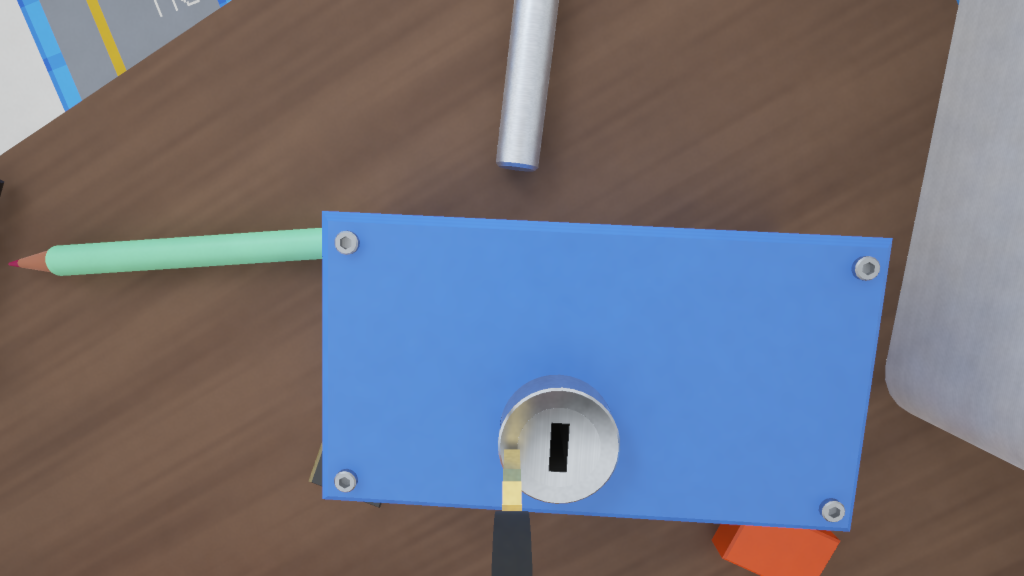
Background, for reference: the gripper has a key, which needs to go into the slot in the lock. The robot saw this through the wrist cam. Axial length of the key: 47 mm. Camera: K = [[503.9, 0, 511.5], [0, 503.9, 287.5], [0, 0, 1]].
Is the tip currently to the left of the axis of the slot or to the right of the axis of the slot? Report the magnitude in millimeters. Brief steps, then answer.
Tip at (511, 456), slot at (559, 447)
Gap along the axis ≈ 1.4 mm
Pushed straight in, it lands at (512, 452)
Its miss has a component of 47.0 px left
Scale that way ≈ 5.75 px/mm
Offset = 47.0 / 5.75 = 8.2 mm
Final answer: 8.2 mm left
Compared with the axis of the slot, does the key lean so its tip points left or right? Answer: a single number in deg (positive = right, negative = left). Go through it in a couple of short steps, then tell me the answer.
Tip at (511, 456)
20 mm back along its center line: (511, 532)
If it were straight, that would be at (507, 525)
The difference has a component of 4.3 px right
At about 7.53 px/mm, that's 4.3 / 7.53 = 0.6 mm
Its back end leans asin(0.6 / 20) = 2° that way, so its tip points left
Final answer: -2
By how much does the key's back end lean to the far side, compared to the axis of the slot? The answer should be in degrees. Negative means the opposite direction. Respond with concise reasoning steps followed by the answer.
If it were straight, the key would be seen about 26° from end-on
It's seen about 29° from end-on
Its back end leans 29 - 26 = 3° to the far side, so its tip points to the near side
Final answer: +3
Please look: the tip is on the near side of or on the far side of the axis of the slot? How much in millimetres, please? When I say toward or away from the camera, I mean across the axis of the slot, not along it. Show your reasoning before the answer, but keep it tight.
Tip at (511, 456), slot at (559, 447)
Gap along the axis ≈ 1.4 mm
Pushed straight in, it lands at (512, 452)
Its miss has a component of 4.0 px to the far side
Scale that way ≈ 5.46 px/mm
Offset = 4.0 / 5.46 = 0.7 mm
Final answer: 0.7 mm to the far side
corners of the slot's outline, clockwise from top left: (551, 422), (569, 423), (566, 472), (548, 471)
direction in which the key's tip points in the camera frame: [0.00, -0.18, 0.98]
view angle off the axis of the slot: 25°
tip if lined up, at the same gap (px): (559, 451)
